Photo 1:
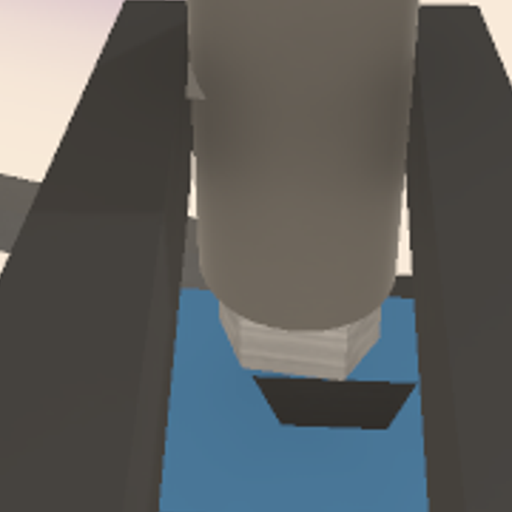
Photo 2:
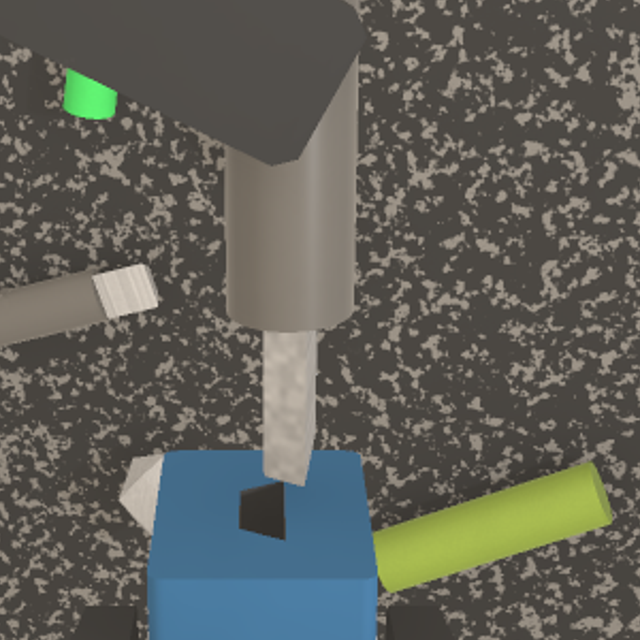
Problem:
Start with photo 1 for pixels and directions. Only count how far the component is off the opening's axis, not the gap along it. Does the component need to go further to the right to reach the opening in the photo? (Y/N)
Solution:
Y
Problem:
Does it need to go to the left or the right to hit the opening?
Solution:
right
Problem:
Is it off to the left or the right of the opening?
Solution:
left
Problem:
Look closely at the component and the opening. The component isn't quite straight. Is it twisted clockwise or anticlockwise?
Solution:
clockwise
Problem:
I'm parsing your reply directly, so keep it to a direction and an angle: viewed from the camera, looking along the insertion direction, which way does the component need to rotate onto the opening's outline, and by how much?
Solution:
counterclockwise 6°
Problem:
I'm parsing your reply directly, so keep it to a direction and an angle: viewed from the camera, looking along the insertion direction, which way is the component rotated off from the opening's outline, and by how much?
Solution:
clockwise 6°
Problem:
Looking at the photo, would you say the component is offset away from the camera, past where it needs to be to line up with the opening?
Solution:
Yes
